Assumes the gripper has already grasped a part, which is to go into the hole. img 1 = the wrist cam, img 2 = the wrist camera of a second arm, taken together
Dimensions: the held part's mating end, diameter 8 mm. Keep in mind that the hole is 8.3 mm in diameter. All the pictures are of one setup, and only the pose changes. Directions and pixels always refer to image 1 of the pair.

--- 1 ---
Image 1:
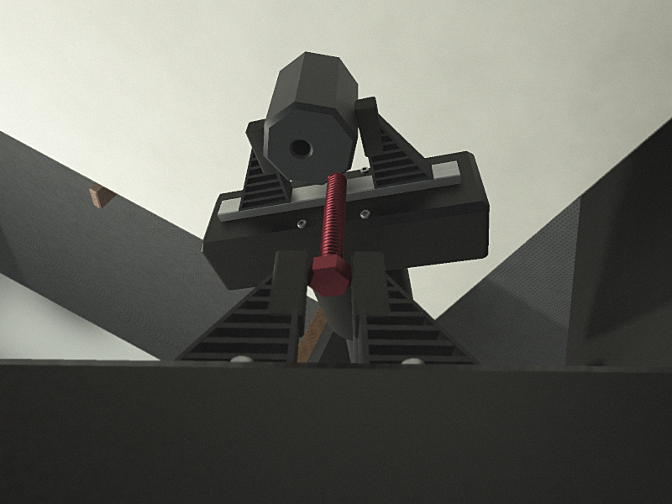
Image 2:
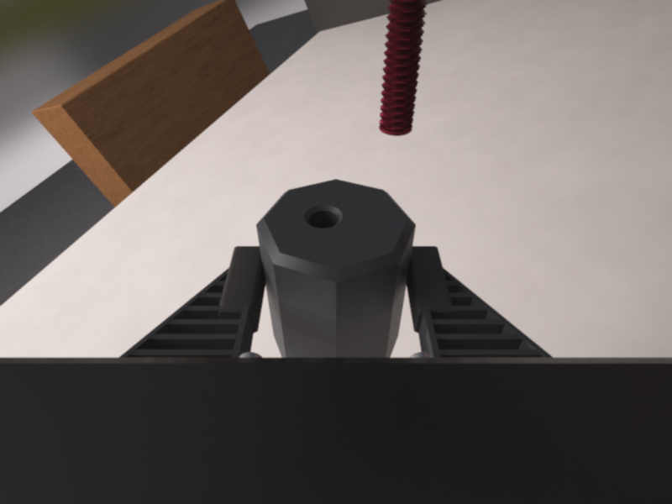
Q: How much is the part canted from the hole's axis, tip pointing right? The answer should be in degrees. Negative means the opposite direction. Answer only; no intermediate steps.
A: +1
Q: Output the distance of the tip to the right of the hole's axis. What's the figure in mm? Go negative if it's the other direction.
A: +17
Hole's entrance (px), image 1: [301, 149]

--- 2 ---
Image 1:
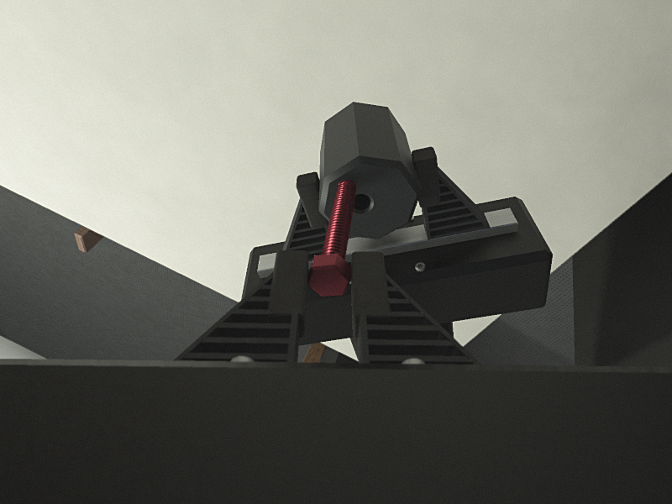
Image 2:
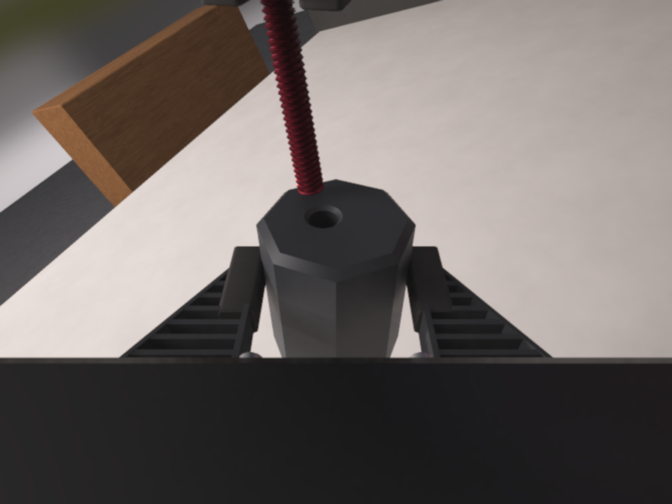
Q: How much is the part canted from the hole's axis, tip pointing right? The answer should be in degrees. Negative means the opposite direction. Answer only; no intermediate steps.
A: +8
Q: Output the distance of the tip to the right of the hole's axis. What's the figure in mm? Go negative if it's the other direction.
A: -5
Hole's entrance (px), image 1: [361, 203]

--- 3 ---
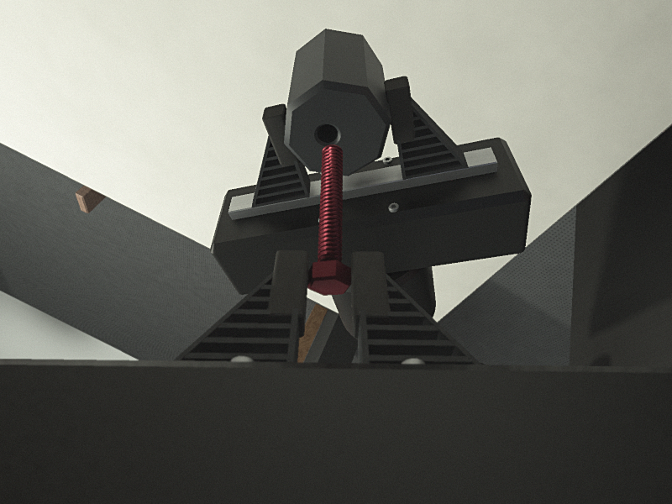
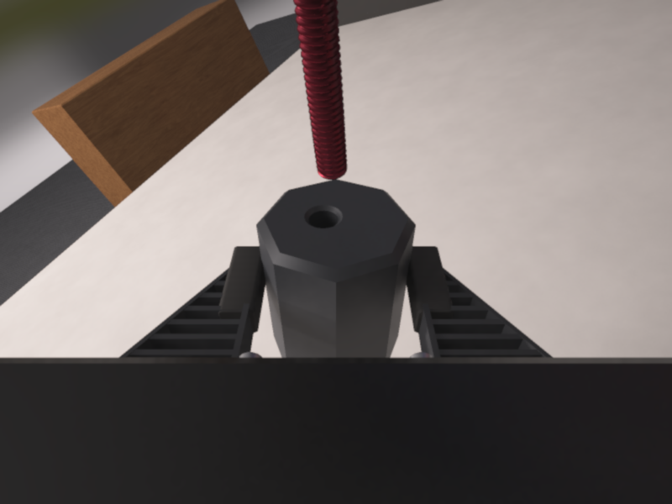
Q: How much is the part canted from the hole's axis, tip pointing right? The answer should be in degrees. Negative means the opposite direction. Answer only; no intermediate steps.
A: 0
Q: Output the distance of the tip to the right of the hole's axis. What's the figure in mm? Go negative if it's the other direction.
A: +2
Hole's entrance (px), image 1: [327, 135]

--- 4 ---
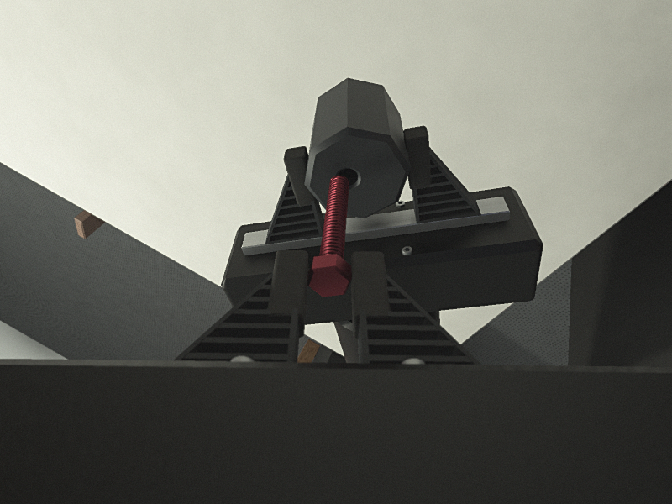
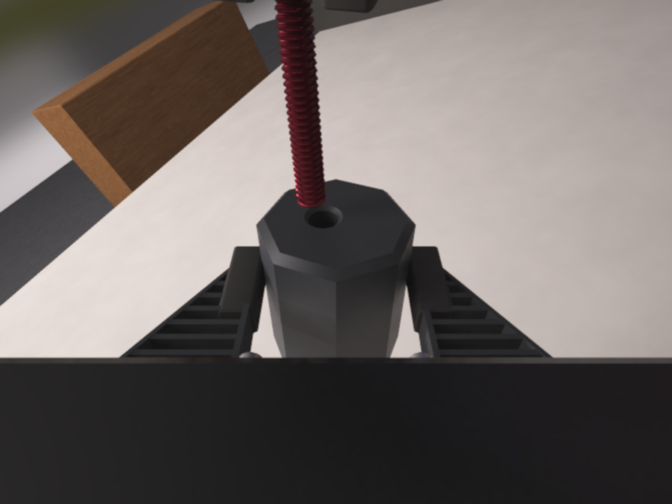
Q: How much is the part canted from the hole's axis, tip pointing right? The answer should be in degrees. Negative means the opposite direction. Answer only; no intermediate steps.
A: +2
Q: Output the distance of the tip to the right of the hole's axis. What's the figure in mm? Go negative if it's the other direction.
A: -3
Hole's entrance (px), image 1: [347, 178]

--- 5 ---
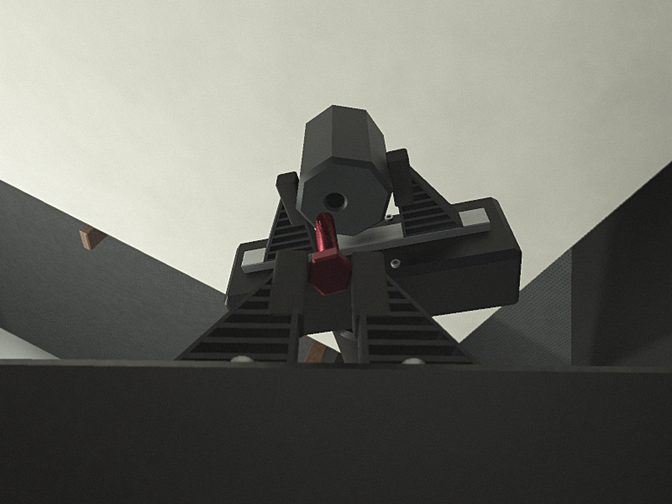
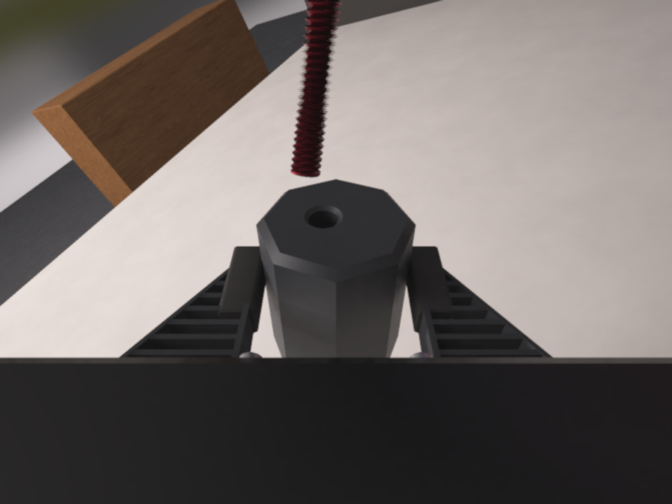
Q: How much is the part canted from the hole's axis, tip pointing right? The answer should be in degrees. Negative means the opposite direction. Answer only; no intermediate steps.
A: -3
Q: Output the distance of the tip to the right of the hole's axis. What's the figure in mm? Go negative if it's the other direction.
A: -4
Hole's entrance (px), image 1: [335, 202]
